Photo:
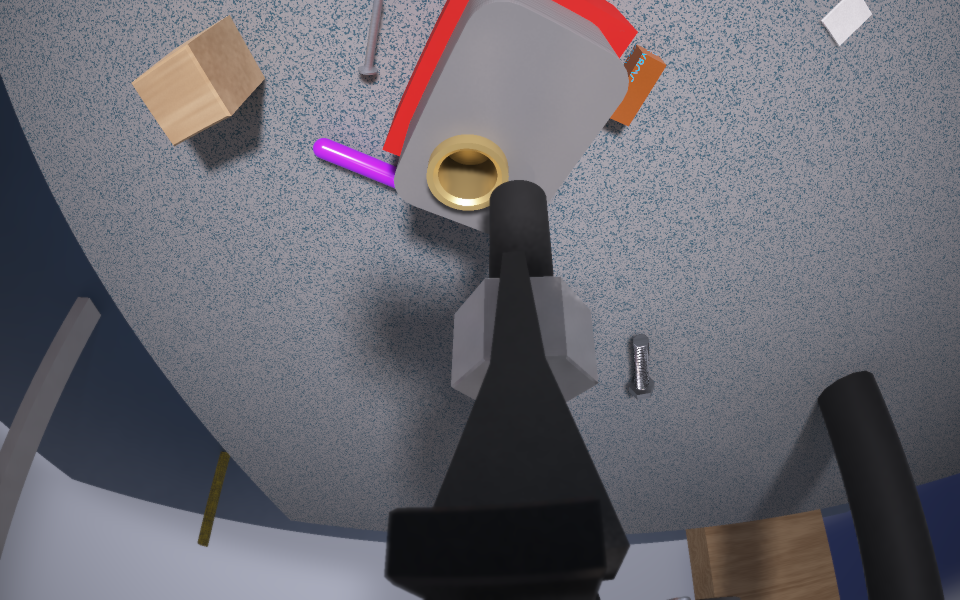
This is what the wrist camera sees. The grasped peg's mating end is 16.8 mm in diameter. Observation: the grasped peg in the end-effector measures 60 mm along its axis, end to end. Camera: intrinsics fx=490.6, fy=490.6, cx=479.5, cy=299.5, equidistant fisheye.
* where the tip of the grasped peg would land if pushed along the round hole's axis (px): (516, 172)
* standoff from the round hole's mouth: 13 mm
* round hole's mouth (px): (467, 178)
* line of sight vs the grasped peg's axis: 45 degrees
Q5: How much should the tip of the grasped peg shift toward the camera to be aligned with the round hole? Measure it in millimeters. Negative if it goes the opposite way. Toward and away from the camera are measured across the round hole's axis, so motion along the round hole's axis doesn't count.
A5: -2
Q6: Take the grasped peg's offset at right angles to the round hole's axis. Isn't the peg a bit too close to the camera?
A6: Yes
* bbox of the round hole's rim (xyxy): [437, 152, 497, 201]
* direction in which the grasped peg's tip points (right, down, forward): [0.02, -0.84, 0.54]
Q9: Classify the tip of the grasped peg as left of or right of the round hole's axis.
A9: right
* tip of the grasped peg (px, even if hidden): (517, 195)
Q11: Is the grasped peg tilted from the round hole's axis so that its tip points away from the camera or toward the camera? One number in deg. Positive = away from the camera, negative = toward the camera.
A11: -9
